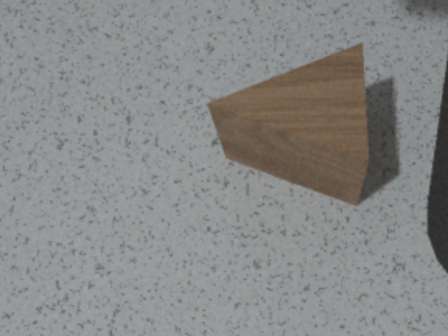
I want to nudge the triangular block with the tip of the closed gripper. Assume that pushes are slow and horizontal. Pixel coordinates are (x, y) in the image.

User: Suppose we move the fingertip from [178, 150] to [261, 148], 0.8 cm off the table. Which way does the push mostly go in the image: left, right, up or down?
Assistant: right

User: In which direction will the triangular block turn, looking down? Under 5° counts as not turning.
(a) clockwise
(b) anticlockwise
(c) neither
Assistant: c
